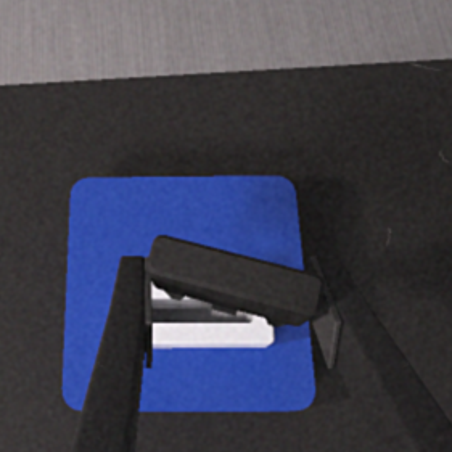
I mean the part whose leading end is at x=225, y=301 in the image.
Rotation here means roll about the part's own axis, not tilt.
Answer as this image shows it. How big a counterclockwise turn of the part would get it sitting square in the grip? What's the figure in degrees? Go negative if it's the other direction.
16

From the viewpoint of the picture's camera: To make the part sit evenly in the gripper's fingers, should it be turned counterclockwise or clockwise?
counterclockwise

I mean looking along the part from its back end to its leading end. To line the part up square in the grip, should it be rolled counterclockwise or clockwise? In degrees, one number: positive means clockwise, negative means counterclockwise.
-16

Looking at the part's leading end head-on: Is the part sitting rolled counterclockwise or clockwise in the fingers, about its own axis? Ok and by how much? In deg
counterclockwise, 16°
